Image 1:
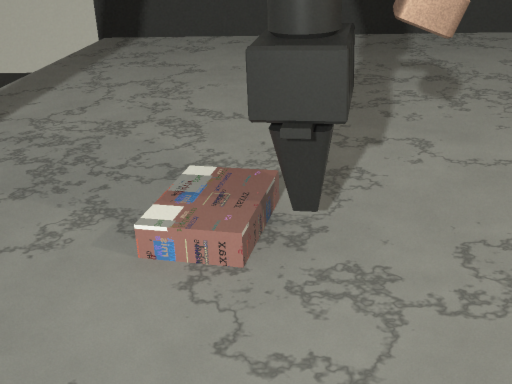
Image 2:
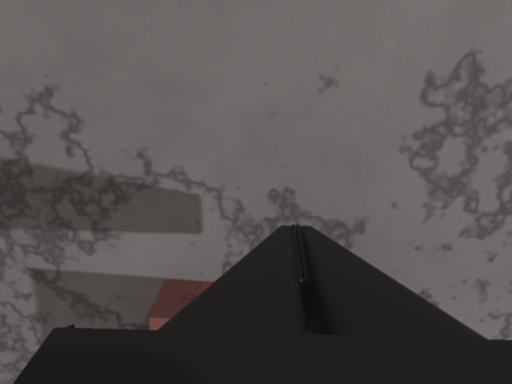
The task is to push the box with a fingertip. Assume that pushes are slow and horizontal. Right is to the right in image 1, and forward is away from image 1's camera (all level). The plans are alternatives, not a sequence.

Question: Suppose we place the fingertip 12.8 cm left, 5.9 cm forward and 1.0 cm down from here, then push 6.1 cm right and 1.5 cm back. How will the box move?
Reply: It slides, and turns clockwise by about 20° (seen from above).

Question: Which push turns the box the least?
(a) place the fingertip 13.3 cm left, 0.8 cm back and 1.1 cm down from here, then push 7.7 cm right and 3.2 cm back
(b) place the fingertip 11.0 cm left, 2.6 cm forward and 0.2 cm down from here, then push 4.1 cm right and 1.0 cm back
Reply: (b)

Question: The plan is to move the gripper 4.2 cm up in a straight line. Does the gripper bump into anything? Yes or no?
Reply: No
